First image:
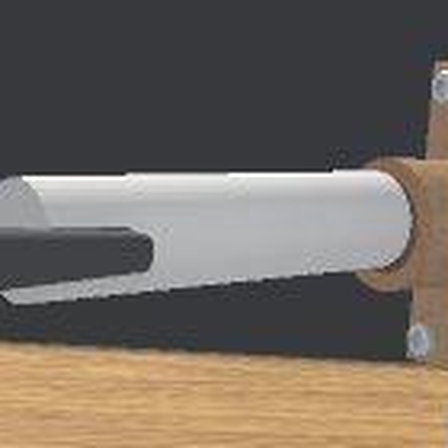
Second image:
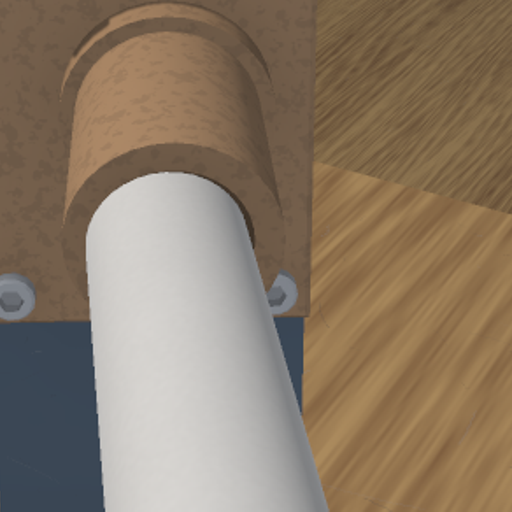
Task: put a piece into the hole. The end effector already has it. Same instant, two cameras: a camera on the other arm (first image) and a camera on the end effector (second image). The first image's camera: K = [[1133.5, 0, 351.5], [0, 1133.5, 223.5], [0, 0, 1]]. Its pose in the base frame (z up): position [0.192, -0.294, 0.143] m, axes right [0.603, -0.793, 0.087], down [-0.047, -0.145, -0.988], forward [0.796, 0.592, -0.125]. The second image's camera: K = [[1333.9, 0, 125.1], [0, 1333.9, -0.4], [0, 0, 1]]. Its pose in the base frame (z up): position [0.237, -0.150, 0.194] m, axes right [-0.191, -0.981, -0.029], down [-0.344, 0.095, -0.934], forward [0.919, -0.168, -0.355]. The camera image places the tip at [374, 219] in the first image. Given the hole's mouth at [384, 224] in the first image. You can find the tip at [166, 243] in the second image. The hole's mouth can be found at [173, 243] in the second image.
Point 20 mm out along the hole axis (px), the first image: [297, 226]
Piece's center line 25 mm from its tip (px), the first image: [271, 225]
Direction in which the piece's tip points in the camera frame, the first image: [0.70, -0.04, 0.71]
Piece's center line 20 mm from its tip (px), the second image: [187, 359]
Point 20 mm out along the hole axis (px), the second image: [179, 355]
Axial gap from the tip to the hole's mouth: 1.7 mm
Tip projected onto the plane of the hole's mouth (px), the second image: [166, 235]
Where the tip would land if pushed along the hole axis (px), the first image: [381, 219]

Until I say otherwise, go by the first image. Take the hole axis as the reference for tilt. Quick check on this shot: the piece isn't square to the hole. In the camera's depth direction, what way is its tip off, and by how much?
Away from the camera, 4°

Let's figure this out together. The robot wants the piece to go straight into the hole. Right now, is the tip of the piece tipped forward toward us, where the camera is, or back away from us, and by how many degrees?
Back away from us, 4 degrees.

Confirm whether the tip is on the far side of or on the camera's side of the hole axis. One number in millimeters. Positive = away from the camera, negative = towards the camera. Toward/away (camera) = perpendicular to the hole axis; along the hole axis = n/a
0.6

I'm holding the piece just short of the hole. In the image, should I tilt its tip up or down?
Down

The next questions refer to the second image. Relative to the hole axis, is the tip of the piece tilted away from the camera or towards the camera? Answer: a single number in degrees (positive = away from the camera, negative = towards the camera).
-1

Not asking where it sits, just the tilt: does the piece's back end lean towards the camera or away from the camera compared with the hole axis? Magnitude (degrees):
1° away
